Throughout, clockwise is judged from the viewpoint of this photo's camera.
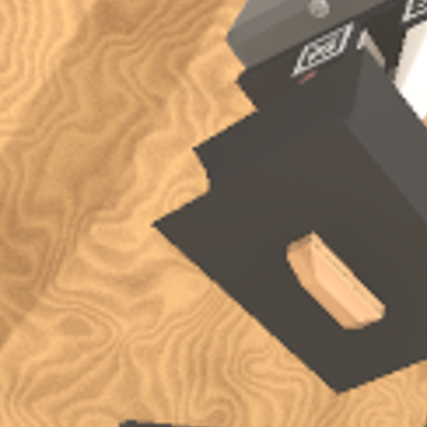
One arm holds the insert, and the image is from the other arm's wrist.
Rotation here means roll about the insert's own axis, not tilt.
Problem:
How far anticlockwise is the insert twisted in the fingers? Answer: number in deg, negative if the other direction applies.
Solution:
4.8
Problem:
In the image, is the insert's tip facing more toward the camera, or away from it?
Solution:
Toward
